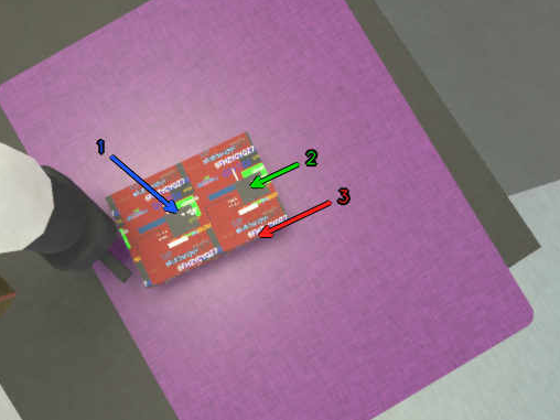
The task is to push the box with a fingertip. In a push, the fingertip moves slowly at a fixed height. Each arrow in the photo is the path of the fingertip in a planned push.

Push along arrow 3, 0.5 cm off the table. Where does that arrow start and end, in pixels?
From (329, 202) to (261, 234)

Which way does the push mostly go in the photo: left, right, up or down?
left

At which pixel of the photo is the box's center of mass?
(199, 212)

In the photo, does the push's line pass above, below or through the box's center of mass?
Below it

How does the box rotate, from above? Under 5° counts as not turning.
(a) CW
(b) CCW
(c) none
a
